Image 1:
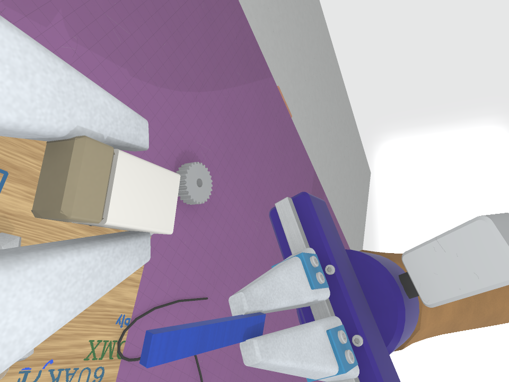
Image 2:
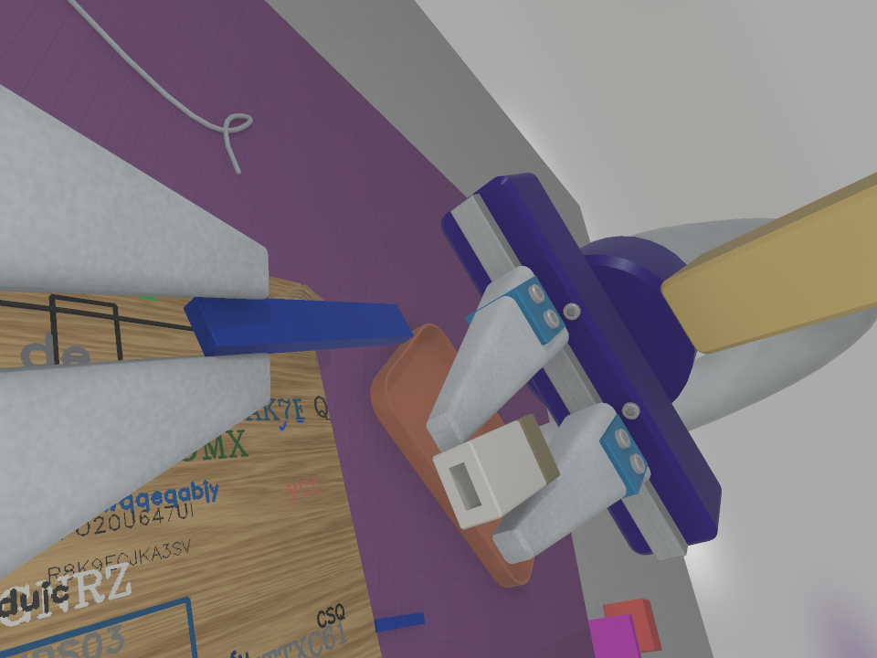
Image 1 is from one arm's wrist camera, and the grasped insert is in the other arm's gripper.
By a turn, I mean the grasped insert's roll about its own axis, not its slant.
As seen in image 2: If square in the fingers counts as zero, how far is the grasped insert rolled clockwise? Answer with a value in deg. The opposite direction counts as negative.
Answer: -31.7
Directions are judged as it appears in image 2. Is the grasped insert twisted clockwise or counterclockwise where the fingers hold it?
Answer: counterclockwise
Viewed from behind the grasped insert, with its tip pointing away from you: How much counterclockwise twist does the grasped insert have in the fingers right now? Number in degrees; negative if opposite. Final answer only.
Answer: 31.7
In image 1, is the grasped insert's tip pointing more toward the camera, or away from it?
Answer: toward
